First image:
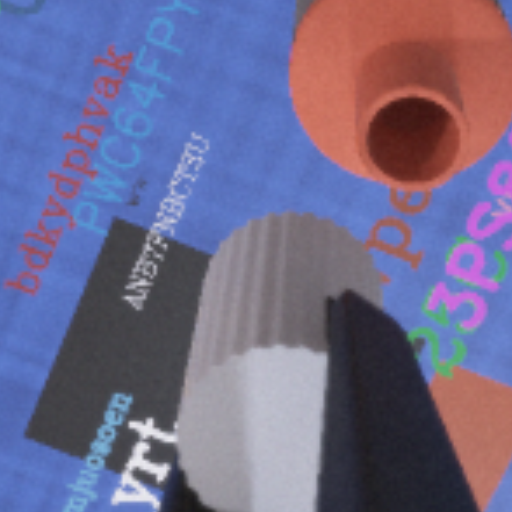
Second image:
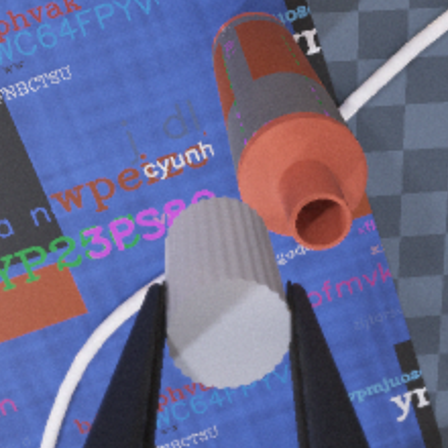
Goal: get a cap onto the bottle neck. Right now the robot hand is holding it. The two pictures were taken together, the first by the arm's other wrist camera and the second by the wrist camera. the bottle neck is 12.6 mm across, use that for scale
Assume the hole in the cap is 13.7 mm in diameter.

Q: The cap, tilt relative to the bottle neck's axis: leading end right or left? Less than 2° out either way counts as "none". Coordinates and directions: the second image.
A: none
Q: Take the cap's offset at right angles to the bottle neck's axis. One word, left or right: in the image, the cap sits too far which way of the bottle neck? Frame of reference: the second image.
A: left
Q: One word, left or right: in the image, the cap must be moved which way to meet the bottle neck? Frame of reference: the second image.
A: right
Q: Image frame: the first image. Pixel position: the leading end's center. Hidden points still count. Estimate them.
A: (293, 292)
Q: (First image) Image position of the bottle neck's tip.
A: (413, 140)
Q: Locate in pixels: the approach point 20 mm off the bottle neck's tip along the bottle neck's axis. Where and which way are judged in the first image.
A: (426, 240)
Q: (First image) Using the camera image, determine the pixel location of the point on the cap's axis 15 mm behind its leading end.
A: (287, 384)
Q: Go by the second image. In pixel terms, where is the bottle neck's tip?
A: (321, 222)
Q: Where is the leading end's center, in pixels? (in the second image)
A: (217, 243)
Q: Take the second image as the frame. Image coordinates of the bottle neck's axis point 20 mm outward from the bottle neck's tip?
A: (349, 291)
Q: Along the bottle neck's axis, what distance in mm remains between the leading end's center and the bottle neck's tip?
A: 4.2 mm
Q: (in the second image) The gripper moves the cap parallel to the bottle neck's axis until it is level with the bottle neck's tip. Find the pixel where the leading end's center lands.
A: (215, 230)
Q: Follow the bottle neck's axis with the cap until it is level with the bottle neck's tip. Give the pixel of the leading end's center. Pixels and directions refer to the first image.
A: (294, 270)
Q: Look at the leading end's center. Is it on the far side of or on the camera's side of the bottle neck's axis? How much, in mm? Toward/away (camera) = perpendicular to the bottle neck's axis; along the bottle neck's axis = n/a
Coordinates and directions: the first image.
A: 15.7 mm to the far side
